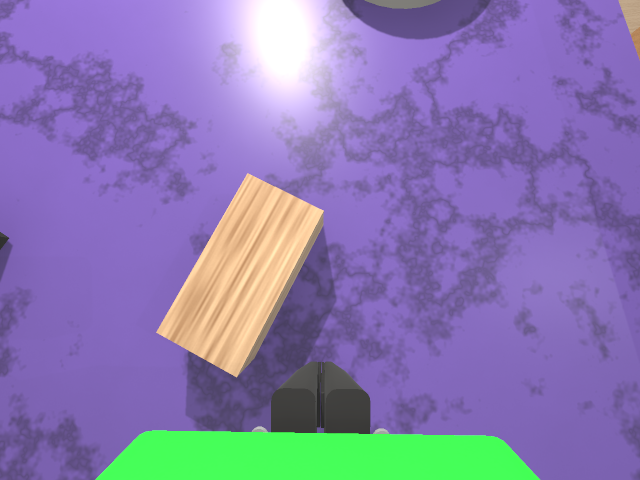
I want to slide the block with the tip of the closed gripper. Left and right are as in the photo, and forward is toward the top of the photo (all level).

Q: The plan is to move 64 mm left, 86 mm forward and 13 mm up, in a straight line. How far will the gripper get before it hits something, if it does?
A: About 25 mm
